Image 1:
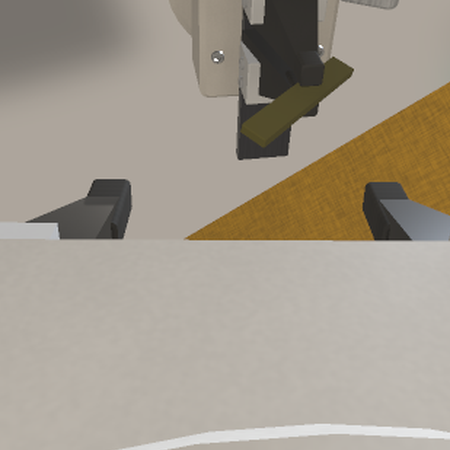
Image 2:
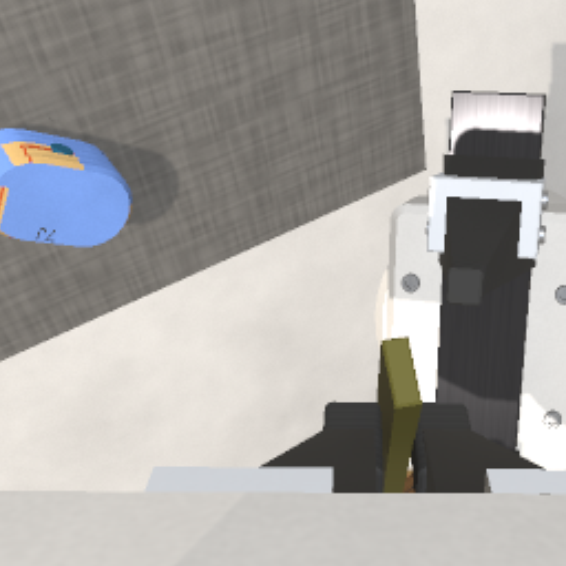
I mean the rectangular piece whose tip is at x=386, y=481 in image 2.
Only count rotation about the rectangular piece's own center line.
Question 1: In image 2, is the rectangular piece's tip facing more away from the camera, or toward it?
away

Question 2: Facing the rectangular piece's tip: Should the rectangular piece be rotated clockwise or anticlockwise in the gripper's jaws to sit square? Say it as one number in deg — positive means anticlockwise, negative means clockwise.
10.6
